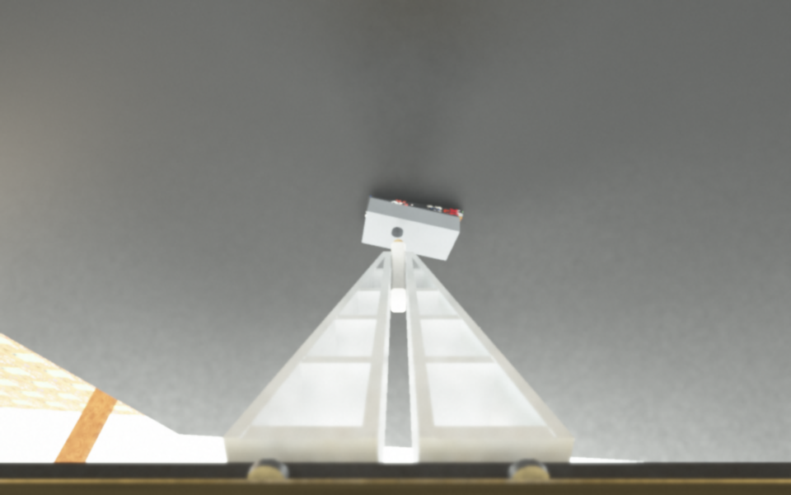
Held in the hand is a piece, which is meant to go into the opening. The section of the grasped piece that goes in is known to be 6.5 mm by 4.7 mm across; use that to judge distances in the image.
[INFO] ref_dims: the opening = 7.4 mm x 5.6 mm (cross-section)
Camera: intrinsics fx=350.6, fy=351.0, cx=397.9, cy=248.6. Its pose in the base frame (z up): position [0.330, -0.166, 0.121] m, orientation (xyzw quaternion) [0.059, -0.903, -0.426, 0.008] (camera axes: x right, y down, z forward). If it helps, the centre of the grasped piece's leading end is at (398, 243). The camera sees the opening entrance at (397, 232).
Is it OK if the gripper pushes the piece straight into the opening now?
No. Swing the piece's rear end 6 degrees to the left and 6 degrees away from the viewer, pivoting on its tip. Turn it 11 degrees clockwise, as seen from its rear end. Move the piece 1 mm to the left. Then push it straight in.
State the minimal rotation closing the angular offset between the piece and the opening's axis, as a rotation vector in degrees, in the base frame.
[-6, 6, 1]
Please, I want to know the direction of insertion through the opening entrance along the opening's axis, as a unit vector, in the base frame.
[-0.08, 0.01, -1.00]
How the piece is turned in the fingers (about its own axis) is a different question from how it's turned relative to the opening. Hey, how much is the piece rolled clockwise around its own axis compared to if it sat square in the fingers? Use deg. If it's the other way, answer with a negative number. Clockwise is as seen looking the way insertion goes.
0
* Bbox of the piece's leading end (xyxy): [393, 238, 403, 249]
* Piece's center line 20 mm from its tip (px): (398, 277)
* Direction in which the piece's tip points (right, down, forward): [0.00, -0.69, 0.72]
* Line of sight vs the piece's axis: 43 degrees
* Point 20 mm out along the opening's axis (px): (391, 266)
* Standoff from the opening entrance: 7 mm
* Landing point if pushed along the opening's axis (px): (400, 232)
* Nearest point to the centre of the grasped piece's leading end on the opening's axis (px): (395, 244)
